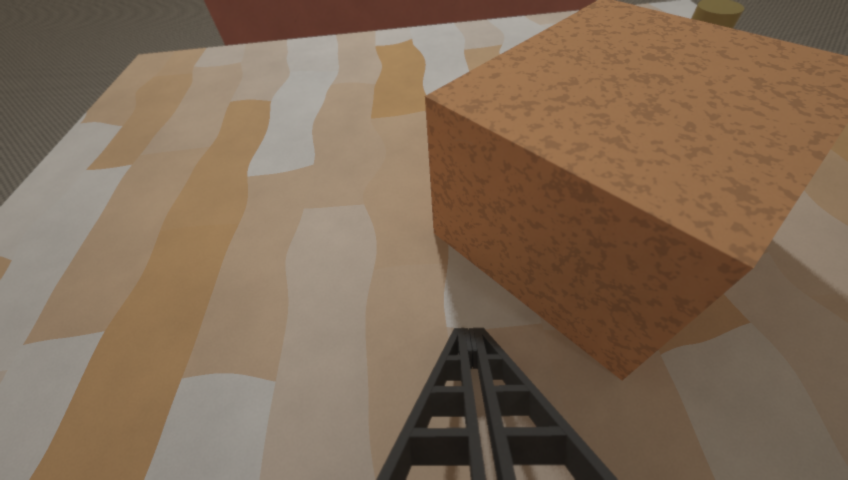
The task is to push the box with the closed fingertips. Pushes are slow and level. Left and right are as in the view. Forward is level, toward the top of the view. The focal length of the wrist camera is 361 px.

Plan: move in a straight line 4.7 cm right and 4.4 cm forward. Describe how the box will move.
It slides along with almost no turn.

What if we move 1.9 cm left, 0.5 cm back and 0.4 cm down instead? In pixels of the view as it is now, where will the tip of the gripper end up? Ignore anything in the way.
(425, 353)

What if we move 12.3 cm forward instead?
(454, 155)
